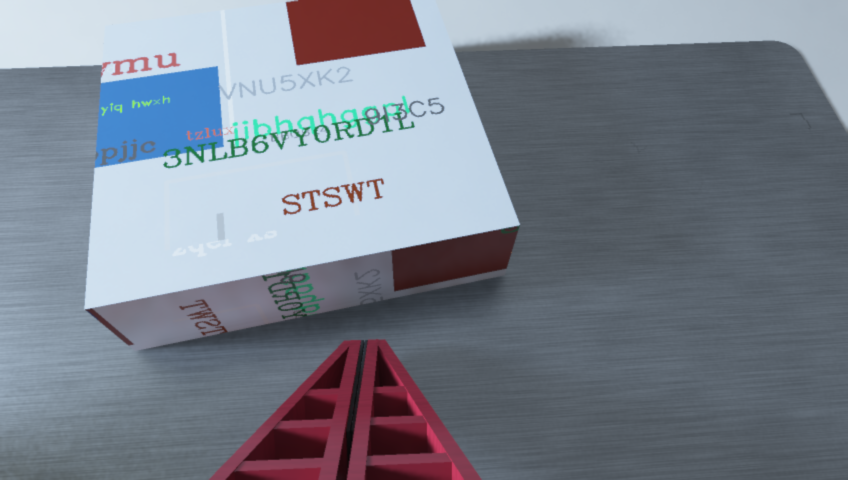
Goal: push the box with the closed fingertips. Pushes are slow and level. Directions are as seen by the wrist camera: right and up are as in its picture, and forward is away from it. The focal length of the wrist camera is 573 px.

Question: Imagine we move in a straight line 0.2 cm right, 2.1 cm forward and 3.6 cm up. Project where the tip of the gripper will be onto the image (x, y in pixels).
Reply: (379, 221)

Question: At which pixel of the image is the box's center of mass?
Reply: (298, 146)

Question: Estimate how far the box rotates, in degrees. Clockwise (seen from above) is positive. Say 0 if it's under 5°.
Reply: -13

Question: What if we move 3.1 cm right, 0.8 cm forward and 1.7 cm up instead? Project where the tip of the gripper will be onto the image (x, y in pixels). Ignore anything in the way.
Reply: (489, 290)
